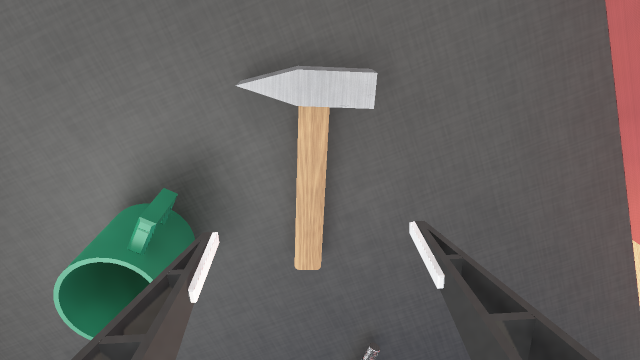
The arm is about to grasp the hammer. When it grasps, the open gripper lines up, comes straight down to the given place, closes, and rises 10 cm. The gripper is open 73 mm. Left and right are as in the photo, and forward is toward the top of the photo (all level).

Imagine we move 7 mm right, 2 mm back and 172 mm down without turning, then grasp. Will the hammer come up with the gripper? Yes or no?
Yes
